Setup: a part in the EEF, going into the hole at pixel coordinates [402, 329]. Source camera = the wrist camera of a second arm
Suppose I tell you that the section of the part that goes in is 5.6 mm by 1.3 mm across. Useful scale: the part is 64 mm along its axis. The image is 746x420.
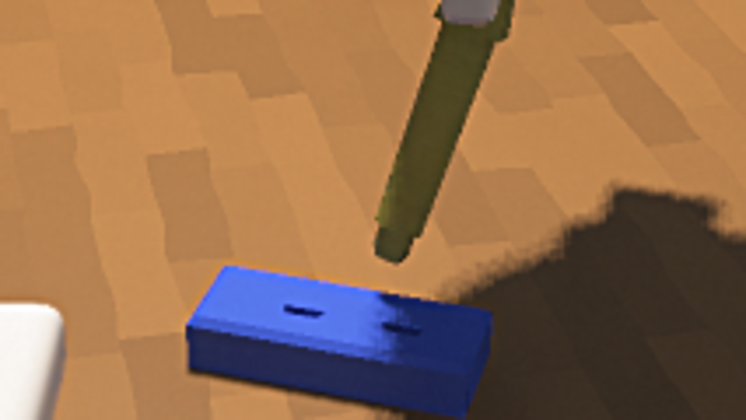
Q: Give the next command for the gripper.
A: Tilt the part's top 17° left and 12° to the near side, pivoting on its bottom. Roll it 2° counterclockwise, as seen from its top. Shift the part 2.7 mm right and 9.2 mm to the near side. Then push it straight in.

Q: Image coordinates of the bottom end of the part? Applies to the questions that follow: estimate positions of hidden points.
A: [386, 259]

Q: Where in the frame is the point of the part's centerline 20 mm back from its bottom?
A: [431, 134]

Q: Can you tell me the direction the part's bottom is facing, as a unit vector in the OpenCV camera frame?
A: [-0.30, 0.86, 0.41]

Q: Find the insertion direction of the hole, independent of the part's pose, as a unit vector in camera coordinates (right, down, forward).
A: [0.00, 0.80, 0.60]

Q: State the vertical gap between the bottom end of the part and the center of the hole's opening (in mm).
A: 5.9

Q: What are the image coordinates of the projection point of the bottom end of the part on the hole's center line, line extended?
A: [403, 294]

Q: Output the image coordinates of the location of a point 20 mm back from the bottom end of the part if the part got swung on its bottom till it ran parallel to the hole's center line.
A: [391, 138]

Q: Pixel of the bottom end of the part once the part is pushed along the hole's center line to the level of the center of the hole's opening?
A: [384, 293]

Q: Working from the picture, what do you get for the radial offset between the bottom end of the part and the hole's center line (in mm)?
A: 9.6
